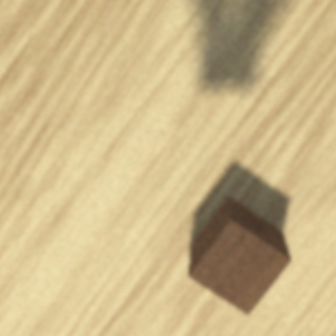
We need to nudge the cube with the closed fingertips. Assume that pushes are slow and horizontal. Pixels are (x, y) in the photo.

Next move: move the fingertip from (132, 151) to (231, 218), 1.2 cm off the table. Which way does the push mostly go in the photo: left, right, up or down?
right

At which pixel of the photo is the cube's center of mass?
(238, 253)

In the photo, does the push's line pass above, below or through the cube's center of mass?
Above it

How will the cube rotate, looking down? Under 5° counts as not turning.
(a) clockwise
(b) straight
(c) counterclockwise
a
